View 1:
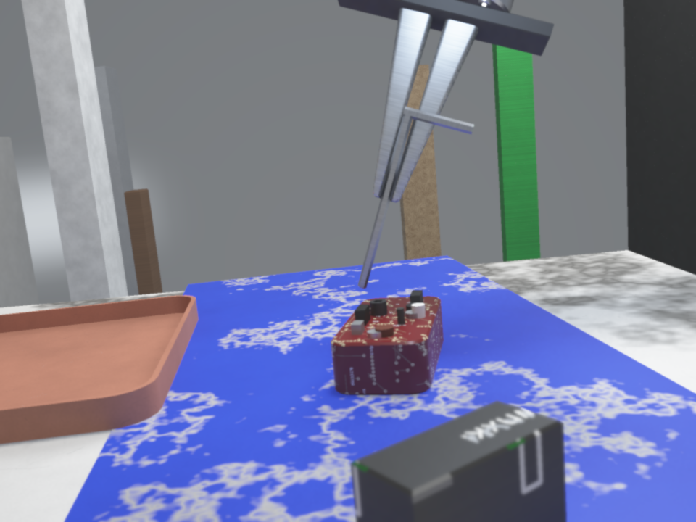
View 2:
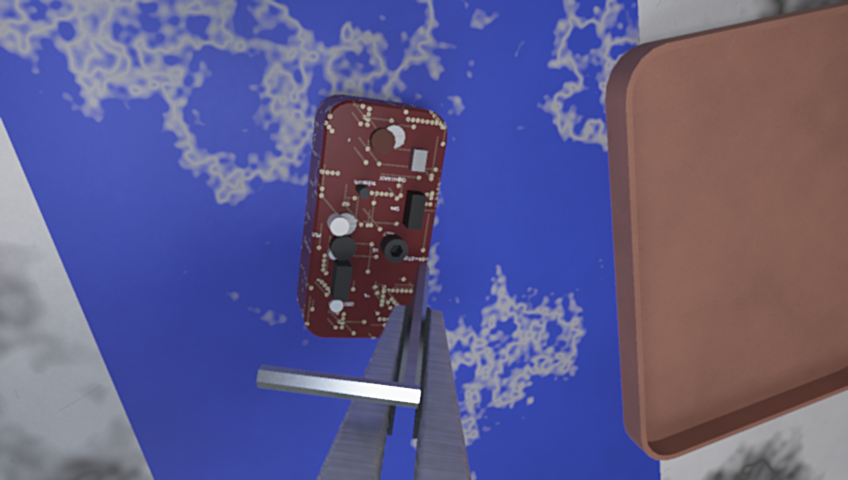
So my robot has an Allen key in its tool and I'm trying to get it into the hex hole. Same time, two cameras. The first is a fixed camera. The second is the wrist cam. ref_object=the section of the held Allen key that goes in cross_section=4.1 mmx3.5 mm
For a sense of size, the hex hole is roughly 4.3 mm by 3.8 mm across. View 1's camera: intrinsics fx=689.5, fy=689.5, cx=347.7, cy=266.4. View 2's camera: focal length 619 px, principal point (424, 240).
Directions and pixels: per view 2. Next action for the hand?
Swing the Allen key's rear end 19.6° right and 3.2° toward the bottom of the picture, pivoting on its leading end. Shift the Allen key 6.6 mm left and 4.1 mm toward the top of the picture. Then push it straight in.
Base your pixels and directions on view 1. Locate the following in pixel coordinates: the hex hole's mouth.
(378, 301)
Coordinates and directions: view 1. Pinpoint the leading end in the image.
(361, 287)
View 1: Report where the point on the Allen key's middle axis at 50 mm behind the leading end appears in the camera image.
(392, 175)
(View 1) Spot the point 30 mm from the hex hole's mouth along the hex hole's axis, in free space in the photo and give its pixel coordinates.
(372, 231)
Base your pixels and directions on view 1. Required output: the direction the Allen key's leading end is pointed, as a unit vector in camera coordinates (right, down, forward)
[-0.25, 0.94, 0.24]
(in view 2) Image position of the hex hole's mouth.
(396, 250)
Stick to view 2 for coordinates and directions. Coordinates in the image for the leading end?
(423, 267)
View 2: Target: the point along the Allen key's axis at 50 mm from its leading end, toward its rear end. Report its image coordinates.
(414, 335)
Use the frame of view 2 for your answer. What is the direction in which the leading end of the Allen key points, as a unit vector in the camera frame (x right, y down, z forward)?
[0.03, -0.26, 0.97]
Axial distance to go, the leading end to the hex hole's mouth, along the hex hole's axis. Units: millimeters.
5.7 mm
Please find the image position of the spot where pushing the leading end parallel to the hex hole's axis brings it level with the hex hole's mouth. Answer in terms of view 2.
(417, 261)
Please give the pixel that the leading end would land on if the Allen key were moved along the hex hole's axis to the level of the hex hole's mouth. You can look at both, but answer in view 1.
(363, 300)
